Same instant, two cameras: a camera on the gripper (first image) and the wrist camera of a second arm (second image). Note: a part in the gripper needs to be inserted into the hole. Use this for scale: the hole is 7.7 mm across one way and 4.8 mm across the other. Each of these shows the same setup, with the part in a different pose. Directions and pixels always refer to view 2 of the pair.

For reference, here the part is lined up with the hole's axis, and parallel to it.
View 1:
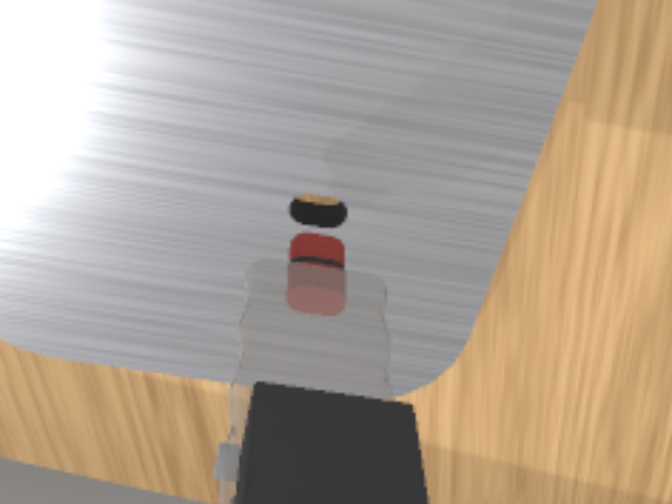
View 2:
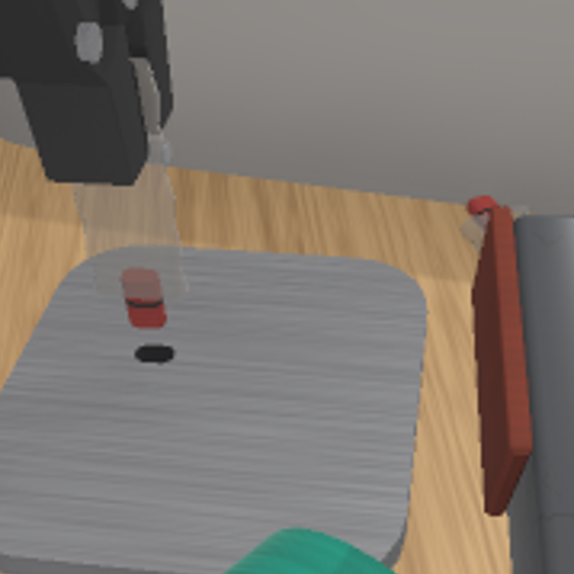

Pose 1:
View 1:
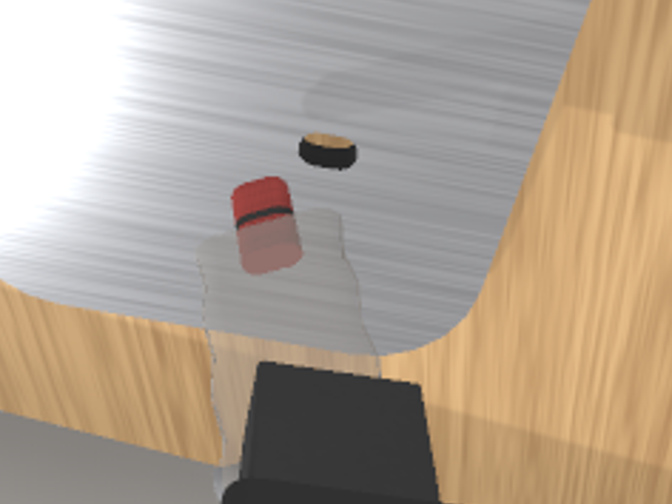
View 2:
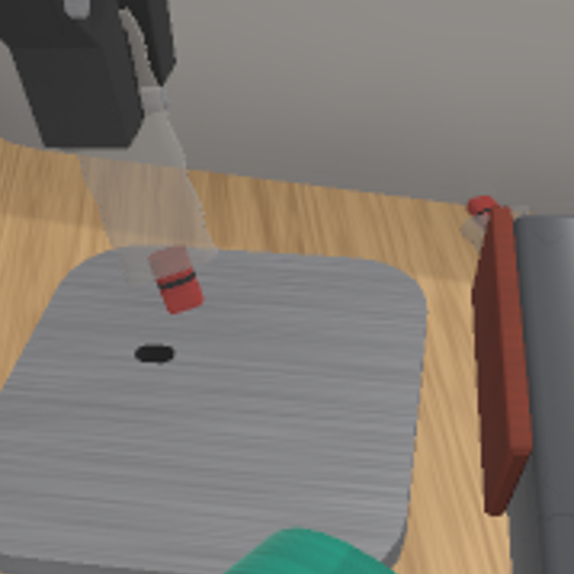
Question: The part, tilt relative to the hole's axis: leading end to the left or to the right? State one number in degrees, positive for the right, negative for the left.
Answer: +10

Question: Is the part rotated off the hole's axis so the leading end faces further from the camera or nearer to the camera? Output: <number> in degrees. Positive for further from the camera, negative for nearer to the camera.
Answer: -15

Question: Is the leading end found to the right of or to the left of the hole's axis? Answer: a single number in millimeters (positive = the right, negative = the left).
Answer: +7
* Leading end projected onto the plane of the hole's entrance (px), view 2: [194, 357]
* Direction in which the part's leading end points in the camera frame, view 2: [0.25, 0.84, 0.48]

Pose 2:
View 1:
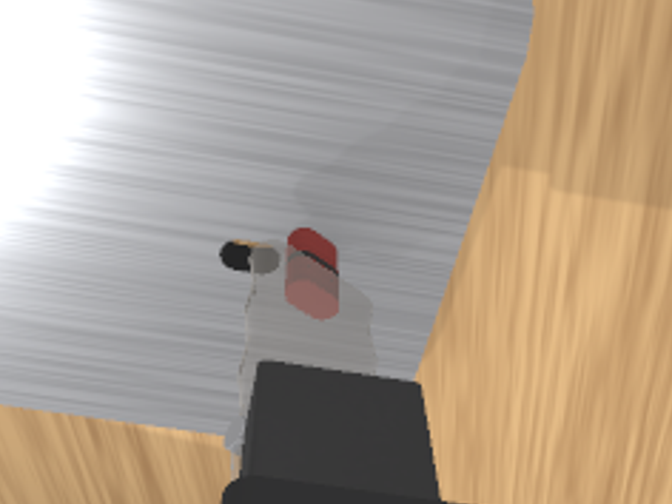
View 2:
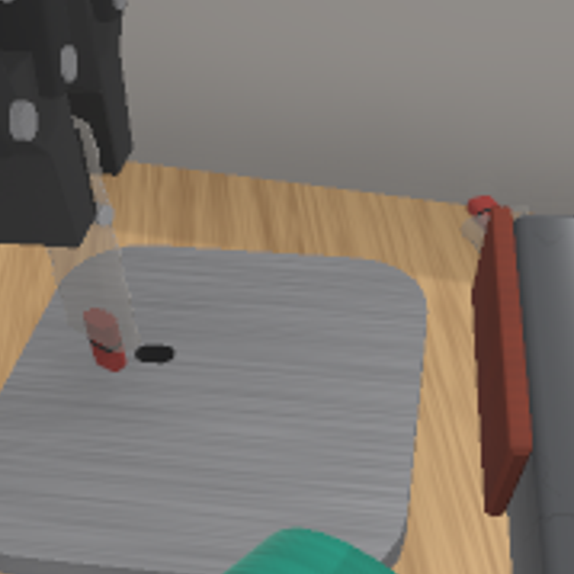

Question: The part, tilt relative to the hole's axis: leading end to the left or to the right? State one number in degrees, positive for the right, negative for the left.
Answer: +1

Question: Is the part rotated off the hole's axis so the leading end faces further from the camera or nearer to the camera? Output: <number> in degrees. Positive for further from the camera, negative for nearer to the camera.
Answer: 0

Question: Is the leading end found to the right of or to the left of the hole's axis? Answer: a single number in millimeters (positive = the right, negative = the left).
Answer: -8
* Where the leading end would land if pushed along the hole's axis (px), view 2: [111, 363]
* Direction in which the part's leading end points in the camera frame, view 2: [0.04, 0.74, 0.67]

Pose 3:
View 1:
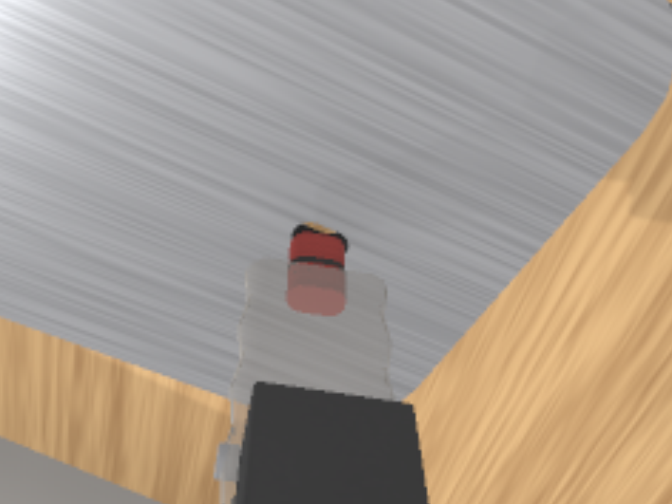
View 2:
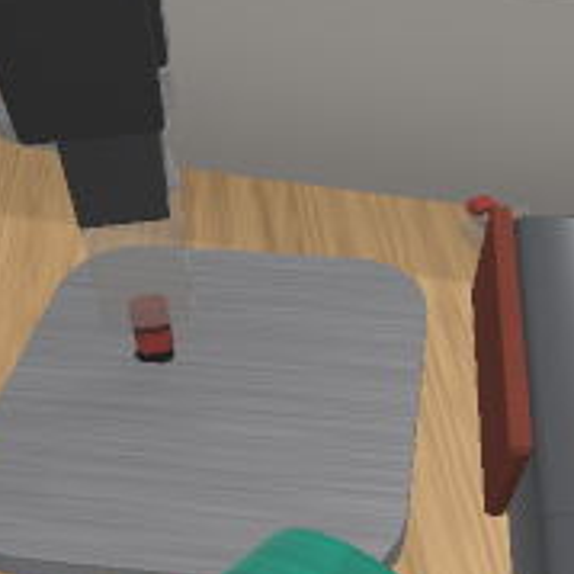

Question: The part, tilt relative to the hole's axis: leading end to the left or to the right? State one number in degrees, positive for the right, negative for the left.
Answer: 0

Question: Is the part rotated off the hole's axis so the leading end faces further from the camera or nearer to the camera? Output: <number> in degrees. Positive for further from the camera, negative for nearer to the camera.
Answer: +3

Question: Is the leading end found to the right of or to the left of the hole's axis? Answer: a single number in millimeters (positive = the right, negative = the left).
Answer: 0
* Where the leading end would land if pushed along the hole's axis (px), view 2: [158, 361]
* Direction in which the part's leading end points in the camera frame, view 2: [0.02, 0.71, 0.71]

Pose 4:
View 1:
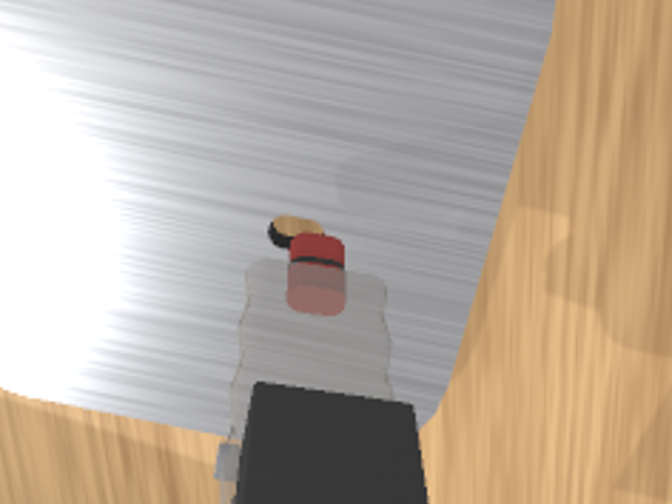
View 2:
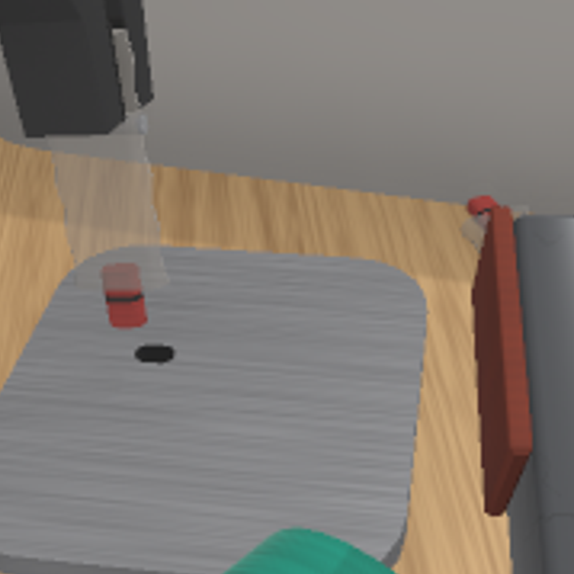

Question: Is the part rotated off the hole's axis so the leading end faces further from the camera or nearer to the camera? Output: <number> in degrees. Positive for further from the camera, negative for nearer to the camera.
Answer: -16

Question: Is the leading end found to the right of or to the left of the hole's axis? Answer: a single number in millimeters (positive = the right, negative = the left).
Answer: -3
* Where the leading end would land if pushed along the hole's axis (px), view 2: [137, 360]
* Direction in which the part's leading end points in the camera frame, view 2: [0.07, 0.89, 0.44]
